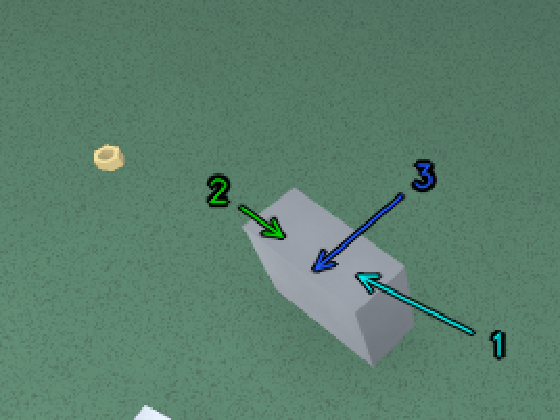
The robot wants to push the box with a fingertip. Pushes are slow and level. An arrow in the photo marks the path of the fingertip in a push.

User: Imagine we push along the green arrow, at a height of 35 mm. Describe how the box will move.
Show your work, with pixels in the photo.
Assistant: The push goes from (241, 207) to (282, 236).
In the photo, it goes mostly right.
The center of mass is at (334, 279). Projected to the push's height, it's at (330, 268).
The push's line passes through the center of mass.
Pushing right, through the center of mass, slides it with almost no turn.
Answer: It slides along with almost no turn.
